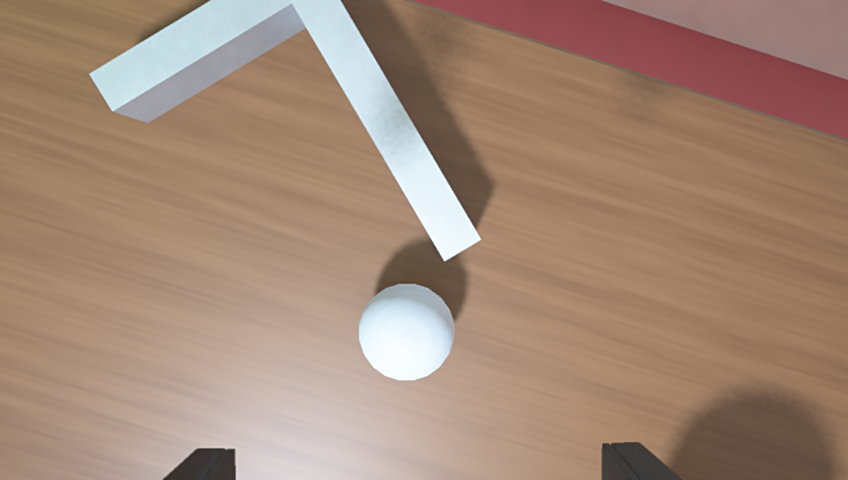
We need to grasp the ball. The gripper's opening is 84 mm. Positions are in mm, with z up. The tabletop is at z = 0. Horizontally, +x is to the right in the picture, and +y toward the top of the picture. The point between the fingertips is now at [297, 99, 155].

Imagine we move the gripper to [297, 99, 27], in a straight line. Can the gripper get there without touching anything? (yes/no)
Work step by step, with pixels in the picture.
Path of the gripper's tip: [419, 472] to [418, 344]
Height above the table: 155 mm to 27 mm
Nothing is in the way.
Answer: yes
